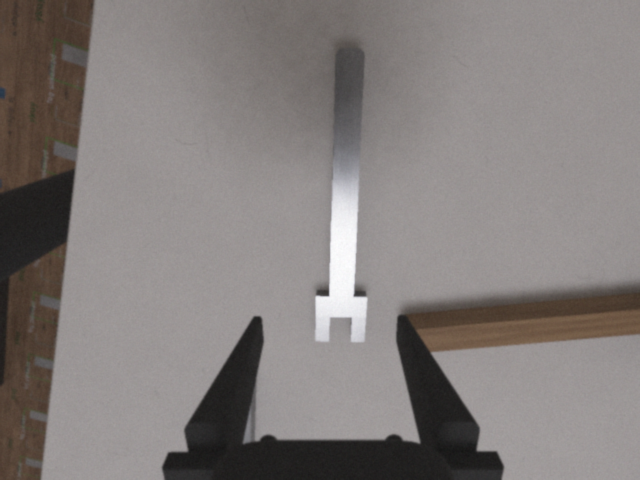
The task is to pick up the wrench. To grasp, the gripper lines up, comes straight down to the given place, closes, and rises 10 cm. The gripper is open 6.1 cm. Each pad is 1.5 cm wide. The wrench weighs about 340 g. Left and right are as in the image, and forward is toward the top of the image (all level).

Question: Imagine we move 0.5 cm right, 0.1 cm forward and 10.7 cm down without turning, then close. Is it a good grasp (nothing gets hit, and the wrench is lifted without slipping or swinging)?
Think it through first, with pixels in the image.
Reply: Open fingertips: (292, 241) and (378, 239)
Their height above the table: 1.4 cm
Way in: clear.
Between the pads: nothing. They close 0.3 cm short of it.
Answer: No.
